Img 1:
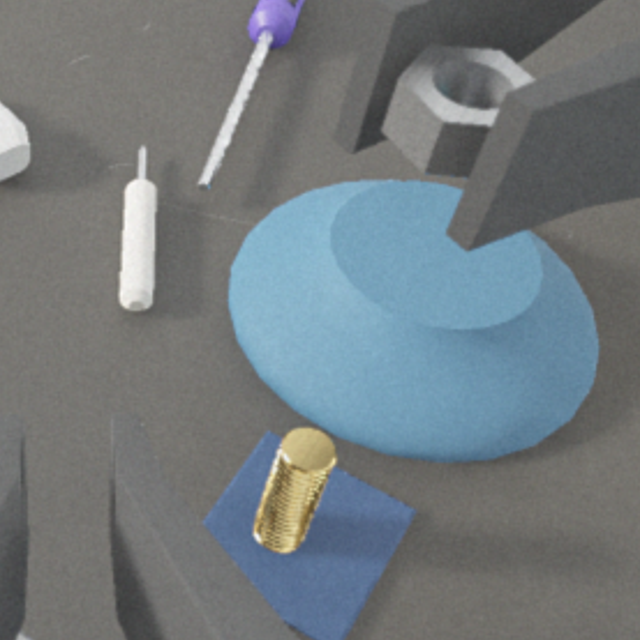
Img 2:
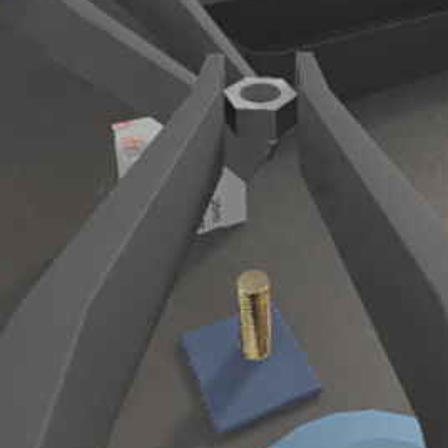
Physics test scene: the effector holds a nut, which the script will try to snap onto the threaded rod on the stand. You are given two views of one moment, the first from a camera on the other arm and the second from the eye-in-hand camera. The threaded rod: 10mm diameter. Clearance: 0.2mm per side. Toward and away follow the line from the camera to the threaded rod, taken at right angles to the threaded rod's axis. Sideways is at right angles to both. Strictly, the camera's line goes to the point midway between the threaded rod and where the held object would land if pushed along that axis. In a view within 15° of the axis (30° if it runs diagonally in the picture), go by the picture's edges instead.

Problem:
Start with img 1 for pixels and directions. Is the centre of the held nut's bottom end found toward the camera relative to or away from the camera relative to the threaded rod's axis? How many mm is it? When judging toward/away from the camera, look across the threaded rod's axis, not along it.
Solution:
10.0 mm away

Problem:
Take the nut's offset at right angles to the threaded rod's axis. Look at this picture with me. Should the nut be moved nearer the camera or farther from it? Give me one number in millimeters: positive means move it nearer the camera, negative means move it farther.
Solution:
+10.0 mm

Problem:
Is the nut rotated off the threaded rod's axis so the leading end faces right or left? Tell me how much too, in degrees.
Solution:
0°
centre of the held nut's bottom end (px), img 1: [451, 139]
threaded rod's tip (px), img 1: [309, 449]
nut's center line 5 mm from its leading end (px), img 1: [463, 107]
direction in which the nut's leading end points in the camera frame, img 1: [-0.04, 0.61, 0.79]
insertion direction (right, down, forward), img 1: [-0.04, 0.61, 0.79]
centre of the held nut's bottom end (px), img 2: [260, 123]
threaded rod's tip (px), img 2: [253, 280]
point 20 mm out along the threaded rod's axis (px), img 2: [252, 228]
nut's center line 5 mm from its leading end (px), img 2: [260, 105]
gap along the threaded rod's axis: 60.9 mm
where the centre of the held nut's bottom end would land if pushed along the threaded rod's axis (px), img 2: [263, 306]
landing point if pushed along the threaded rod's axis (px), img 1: [341, 413]
